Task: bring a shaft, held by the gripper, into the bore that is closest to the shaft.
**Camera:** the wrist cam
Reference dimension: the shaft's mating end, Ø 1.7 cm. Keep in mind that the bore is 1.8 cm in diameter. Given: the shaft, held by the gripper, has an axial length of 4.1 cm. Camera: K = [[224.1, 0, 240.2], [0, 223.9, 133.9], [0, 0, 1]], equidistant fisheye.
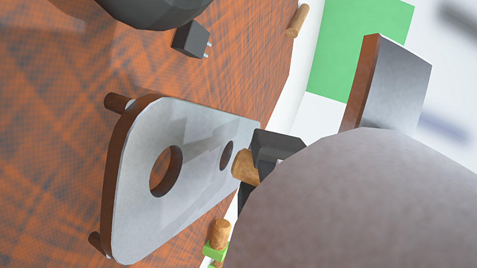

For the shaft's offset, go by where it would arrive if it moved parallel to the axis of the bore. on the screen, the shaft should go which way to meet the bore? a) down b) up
b
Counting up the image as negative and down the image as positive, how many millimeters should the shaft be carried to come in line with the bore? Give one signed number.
-1.2 mm
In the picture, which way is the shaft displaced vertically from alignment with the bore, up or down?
Down
